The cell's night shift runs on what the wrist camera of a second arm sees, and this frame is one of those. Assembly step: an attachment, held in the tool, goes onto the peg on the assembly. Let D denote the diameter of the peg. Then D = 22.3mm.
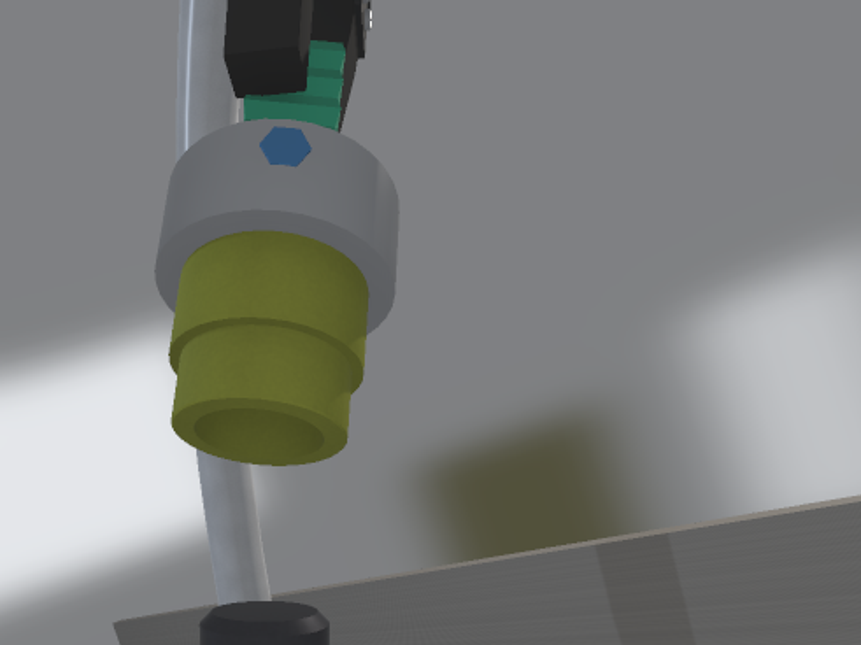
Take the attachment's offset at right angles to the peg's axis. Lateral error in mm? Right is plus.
-1 mm
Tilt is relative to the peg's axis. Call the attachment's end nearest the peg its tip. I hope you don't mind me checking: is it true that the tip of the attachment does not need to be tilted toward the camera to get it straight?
Yes
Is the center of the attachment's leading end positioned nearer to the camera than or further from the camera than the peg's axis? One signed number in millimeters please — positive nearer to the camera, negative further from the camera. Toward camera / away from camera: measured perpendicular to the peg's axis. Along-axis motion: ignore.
-3
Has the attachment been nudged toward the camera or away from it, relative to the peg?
Away from it
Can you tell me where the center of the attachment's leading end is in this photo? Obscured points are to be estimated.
(258, 436)
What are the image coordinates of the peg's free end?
(264, 610)
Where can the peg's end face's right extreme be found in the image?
(317, 610)
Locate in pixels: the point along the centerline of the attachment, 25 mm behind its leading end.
(272, 310)
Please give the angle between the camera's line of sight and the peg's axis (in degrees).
79
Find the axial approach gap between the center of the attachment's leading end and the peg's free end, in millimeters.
30
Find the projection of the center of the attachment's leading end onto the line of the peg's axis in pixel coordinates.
(263, 434)
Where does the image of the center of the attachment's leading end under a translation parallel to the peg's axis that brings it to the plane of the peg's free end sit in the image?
(259, 607)
